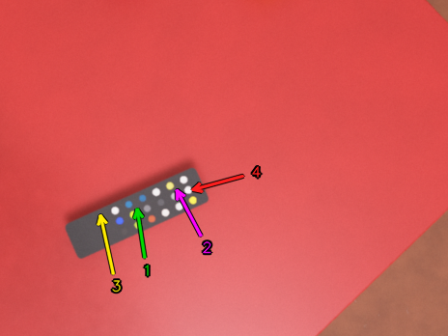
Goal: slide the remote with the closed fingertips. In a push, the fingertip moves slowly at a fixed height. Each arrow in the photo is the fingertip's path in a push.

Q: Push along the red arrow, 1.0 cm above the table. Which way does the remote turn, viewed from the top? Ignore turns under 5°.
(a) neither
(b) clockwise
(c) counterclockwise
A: a
